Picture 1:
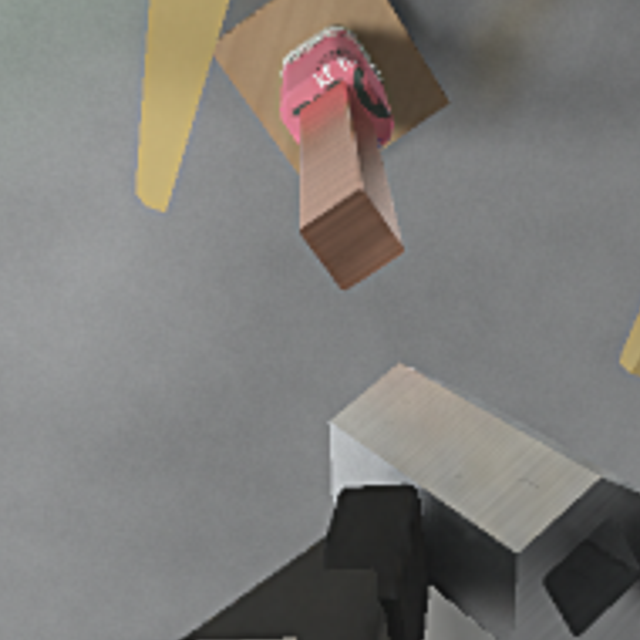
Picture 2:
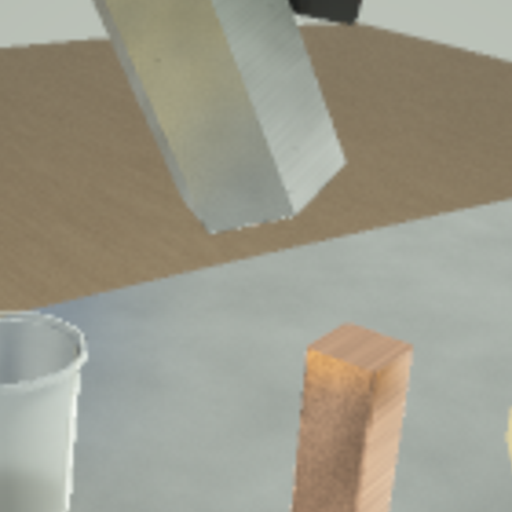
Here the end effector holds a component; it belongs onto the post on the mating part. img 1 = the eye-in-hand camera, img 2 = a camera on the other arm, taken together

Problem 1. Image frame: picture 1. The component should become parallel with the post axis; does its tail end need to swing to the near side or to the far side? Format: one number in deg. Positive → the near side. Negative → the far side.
-1
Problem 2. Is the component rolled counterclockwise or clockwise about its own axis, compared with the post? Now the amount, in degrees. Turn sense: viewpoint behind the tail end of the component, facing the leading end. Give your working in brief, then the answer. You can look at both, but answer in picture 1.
Across its leading end, its midline runs from (336, 501) to (461, 394)
Matched to the post, that would run from (339, 506) to (458, 390)
So it's rolled about 4° clockwise
Final answer: Clockwise, 4°
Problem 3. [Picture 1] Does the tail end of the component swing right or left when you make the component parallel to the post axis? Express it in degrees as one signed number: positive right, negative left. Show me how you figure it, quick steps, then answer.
Leading end at (399, 447)
30 mm back along its center line: (544, 544)
If it were straight, that would be at (421, 583)
The difference has a component of 129.3 px right
At about 9.67 px/mm, that's 129.3 / 9.67 = 13.4 mm
Its tail end leans asin(13.4 / 30) = 27° that way, so its leading end points left
Final answer: -27
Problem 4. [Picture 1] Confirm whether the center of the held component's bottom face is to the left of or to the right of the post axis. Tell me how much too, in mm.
Right, 2.2 mm
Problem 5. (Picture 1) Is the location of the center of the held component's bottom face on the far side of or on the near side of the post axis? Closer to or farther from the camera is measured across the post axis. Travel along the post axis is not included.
Far side
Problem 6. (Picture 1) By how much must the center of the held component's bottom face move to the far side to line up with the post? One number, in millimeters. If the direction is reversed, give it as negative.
-22.2
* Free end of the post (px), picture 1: (352, 241)
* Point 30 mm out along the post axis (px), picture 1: (363, 332)
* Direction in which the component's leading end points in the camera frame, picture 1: [-0.58, -0.39, 0.72]
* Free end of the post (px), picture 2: (360, 346)
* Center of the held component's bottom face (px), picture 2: (263, 183)
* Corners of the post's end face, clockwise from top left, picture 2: (304, 347), (346, 322), (415, 345), (376, 373)
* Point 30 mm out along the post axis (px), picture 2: (389, 92)
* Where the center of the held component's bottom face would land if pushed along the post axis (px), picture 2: (256, 278)
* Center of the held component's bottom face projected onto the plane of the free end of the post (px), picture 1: (392, 402)
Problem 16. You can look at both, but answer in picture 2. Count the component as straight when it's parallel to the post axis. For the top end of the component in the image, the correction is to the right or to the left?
right
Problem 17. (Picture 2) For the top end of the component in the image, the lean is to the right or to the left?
left
